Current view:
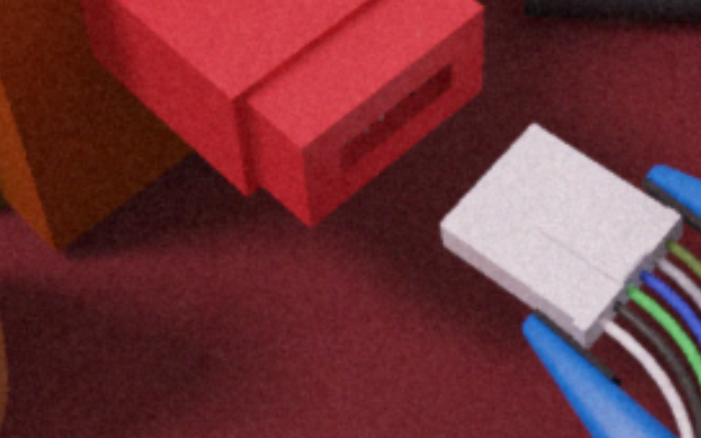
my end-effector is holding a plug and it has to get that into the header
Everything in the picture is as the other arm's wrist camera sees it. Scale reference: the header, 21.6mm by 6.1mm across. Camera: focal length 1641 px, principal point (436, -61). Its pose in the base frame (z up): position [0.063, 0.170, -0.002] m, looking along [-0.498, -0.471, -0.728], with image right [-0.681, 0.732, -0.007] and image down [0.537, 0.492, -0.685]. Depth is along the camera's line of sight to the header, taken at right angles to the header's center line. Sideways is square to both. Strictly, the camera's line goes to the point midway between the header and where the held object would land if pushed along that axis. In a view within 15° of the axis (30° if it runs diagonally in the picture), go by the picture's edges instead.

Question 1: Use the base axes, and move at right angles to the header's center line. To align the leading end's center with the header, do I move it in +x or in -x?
+x
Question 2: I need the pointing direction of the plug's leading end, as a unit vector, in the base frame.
[0.04, -1.00, -0.03]
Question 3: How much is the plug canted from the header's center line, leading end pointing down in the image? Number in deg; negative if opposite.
5
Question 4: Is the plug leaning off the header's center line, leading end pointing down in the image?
yes
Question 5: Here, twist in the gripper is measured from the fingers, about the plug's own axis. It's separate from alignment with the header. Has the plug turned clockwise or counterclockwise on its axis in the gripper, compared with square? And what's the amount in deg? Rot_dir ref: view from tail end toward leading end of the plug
clockwise, 17 degrees
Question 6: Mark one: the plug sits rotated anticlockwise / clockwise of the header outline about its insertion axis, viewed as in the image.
anticlockwise
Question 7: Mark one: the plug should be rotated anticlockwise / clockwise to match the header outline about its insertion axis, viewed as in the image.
clockwise
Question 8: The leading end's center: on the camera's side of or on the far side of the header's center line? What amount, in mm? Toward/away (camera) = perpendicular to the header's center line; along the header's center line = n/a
far side, 13.4 mm
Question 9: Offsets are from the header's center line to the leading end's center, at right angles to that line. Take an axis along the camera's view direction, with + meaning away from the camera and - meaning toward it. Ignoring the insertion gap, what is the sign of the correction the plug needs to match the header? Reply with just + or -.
-
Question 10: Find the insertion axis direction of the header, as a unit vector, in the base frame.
[-0.04, -1.00, 0.00]
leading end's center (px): (487, 182)
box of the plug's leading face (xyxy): [438, 122, 534, 243]
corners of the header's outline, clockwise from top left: (339, 149), (452, 60), (452, 87), (341, 175)
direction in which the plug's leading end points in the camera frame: [-0.76, -0.45, 0.47]
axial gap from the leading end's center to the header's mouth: 11.0 mm
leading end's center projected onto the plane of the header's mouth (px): (433, 138)
